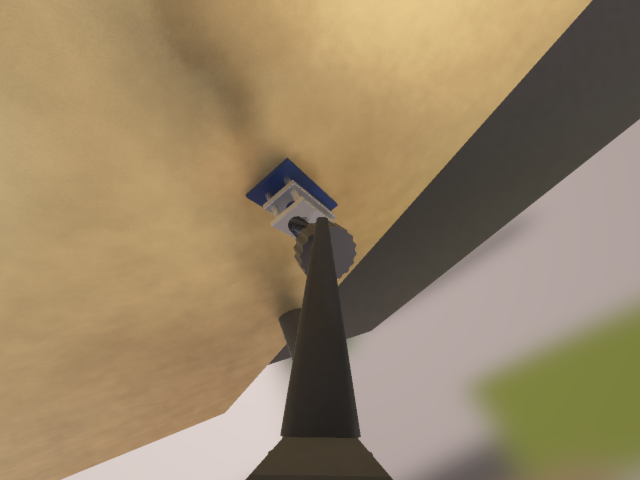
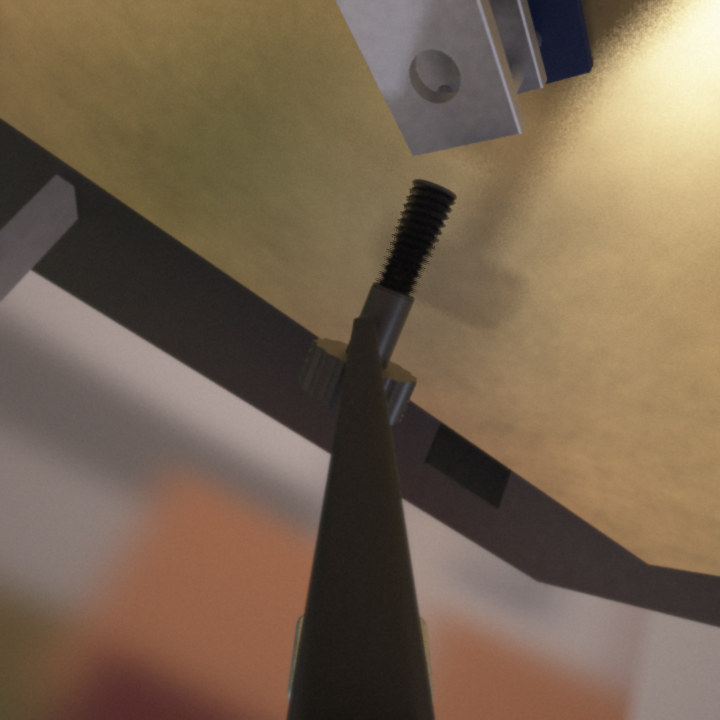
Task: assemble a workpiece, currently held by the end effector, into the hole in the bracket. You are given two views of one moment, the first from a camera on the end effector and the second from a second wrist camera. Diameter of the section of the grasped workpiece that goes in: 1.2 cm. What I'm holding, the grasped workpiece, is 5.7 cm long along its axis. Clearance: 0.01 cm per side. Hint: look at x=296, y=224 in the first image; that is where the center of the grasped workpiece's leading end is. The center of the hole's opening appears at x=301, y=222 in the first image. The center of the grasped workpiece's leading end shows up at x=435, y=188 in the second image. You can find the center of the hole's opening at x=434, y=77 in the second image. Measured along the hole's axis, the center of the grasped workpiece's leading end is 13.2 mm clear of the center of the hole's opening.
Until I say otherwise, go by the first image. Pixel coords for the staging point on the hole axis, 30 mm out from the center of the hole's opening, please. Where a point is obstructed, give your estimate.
x=317, y=254
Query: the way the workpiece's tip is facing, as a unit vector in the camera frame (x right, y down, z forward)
[-0.35, -0.30, 0.89]
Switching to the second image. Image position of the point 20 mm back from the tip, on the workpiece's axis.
x=403, y=266
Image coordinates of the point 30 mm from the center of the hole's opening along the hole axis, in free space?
x=379, y=165
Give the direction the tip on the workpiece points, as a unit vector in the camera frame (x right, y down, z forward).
[0.37, -0.91, -0.18]
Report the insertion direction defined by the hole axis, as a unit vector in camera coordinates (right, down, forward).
[0.43, -0.81, 0.40]
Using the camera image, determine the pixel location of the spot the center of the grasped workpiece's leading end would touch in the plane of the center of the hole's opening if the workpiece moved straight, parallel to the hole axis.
x=454, y=152
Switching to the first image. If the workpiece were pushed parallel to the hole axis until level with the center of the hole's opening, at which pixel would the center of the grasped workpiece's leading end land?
x=289, y=210
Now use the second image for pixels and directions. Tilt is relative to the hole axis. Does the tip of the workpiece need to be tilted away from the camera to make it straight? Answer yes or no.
yes
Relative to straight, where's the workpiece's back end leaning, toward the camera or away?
It's leaning away from the camera.
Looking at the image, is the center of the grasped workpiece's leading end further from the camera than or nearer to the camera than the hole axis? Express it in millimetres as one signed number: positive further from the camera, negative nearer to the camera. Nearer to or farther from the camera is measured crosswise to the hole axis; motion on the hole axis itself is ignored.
14.6
